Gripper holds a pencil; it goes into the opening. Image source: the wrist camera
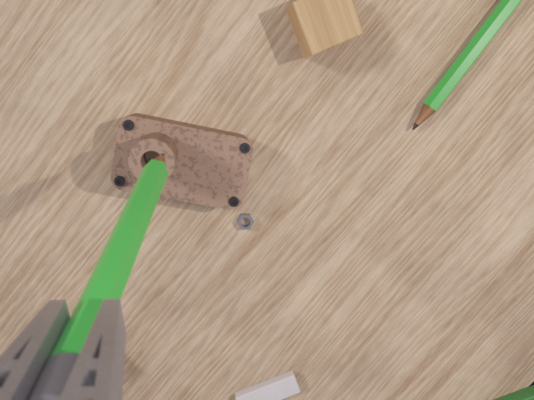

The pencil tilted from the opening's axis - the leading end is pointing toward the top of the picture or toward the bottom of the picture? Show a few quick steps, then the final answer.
Leading end at [163, 154]
50 mm back along its center line: [139, 207]
If it were straight, that would be at [152, 174]
The difference has a component of 34.4 px toward the bottom of the picture
At about 2.68 px/mm, that's 34.4 / 2.68 = 12.8 mm
Its tail end leans asin(12.8 / 50) = 15° that way, so its leading end points toward the top of the picture
Answer: up

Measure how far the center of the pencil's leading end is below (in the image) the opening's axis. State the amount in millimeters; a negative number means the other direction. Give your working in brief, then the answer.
Leading end at [163, 154], opening at [151, 161]
Gap along the axis ≈ 33.0 mm
Pushed straight in, it lands at [167, 145]
Its miss has a component of 16.2 px toward the top of the picture
Scale that way ≈ 1.93 px/mm
Offset = 16.2 / 1.93 = 8.4 mm
Answer: -8.4
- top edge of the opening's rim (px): [151, 150]
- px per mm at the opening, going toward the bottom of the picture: 1.9
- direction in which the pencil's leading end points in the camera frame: [0.00, -0.47, 0.88]
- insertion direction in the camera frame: [-0.12, -0.23, 0.97]
